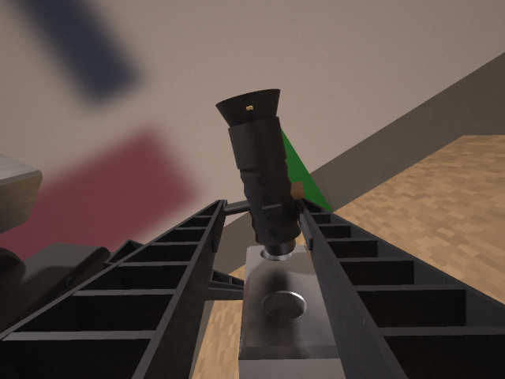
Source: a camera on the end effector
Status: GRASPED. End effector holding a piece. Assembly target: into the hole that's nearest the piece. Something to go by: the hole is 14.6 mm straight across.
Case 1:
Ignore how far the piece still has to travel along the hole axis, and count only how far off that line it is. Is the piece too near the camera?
Yes
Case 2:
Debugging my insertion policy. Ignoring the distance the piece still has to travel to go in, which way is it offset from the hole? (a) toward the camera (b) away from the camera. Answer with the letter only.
a
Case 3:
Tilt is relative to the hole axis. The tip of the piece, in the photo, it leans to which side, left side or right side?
right
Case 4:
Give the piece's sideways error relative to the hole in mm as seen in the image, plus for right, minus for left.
+2.6 mm
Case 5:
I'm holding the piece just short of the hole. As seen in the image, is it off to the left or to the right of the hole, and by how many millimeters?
To the right, 2.6 mm
